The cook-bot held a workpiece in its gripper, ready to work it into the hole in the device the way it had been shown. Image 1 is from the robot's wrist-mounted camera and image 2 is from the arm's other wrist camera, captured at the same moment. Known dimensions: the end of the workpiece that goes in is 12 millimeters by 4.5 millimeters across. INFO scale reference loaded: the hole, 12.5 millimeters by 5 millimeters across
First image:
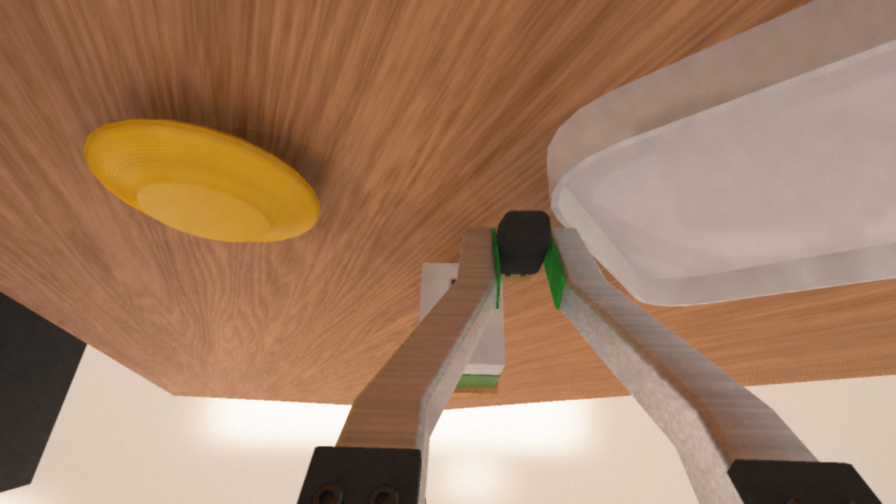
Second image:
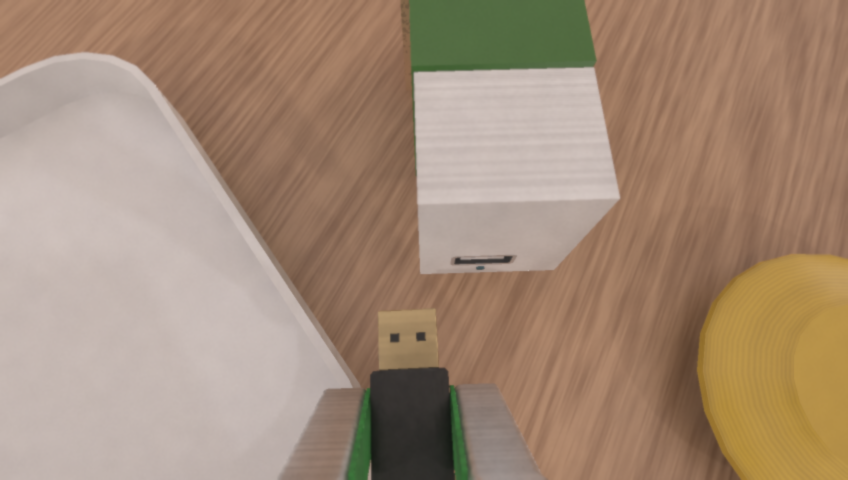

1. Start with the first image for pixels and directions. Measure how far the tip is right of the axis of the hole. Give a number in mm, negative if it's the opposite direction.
16.5
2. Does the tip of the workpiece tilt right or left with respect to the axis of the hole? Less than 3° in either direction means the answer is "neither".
neither
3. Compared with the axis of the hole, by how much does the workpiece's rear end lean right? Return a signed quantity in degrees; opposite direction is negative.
-1
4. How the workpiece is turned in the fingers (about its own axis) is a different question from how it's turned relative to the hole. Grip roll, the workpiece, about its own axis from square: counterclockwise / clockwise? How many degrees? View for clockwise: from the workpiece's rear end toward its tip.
0°
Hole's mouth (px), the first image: (467, 285)
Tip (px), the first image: (513, 275)
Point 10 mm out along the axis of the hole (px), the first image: (467, 276)
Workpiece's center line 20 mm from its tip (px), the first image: (519, 251)
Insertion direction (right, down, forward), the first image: [0.03, 0.42, 0.91]
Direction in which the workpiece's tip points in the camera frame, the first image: [0.05, 0.44, 0.89]
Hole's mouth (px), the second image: (483, 260)
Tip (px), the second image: (407, 311)
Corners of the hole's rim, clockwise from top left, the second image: (455, 257), (513, 255), (509, 262), (453, 264)
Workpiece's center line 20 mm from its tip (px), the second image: (410, 412)
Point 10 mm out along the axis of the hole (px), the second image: (486, 305)
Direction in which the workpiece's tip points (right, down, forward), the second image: [-0.05, -0.95, 0.32]
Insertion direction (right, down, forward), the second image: [-0.03, -0.94, 0.35]
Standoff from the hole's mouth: 10.7 mm
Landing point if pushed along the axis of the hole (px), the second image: (406, 262)
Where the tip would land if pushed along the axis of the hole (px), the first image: (510, 285)
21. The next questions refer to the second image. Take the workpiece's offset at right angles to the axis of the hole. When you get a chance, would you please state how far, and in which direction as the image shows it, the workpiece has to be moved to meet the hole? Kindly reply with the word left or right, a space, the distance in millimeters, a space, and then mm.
right 16.8 mm
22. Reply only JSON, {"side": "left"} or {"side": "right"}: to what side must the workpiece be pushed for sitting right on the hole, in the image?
{"side": "right"}
